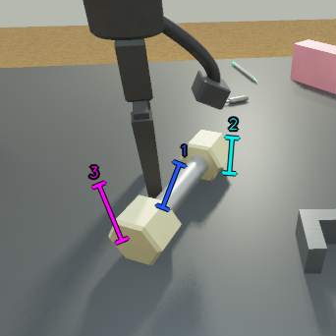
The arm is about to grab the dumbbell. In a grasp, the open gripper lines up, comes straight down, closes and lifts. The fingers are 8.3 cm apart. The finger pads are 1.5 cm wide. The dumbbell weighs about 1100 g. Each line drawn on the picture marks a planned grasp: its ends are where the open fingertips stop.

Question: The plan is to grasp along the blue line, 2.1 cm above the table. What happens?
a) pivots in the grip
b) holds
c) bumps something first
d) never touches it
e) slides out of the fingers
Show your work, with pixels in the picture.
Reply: Open fingertips: [162, 207] and [179, 164]
Way in: a finger hits the dumbbell at [184, 151].
Answer: c
